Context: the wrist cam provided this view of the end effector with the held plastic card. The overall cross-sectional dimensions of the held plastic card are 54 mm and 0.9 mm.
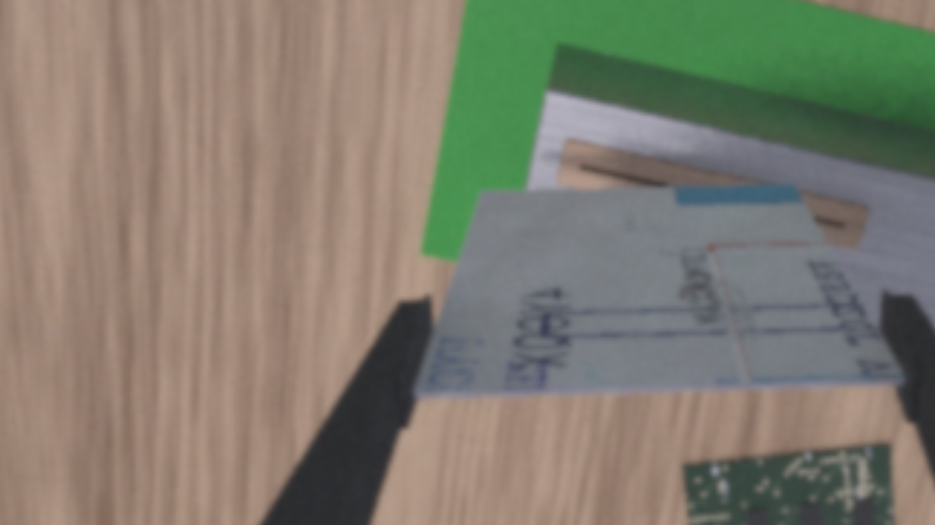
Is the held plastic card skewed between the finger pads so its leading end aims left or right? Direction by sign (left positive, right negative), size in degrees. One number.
2
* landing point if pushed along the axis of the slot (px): (637,139)
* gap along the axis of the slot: 29.8 mm
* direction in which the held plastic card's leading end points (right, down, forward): [-0.05, -0.32, 0.94]
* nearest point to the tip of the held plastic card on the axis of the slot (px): (724,252)
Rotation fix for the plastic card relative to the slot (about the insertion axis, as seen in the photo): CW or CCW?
CW
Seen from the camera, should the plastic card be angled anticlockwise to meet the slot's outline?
No
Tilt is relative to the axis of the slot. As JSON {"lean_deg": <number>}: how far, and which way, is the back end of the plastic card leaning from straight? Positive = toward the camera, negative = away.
{"lean_deg": 4}
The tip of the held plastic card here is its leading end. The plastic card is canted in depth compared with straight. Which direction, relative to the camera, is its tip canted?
Away from the camera
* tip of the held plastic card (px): (638,189)
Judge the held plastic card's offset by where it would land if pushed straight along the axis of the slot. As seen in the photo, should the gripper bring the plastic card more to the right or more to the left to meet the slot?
It should bring it more to the right.
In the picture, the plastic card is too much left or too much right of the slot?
Too much left
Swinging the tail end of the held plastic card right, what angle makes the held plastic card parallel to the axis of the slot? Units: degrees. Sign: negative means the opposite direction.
-2
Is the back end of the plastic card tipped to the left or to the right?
right
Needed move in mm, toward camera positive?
-13.4 mm
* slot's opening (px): (714,196)
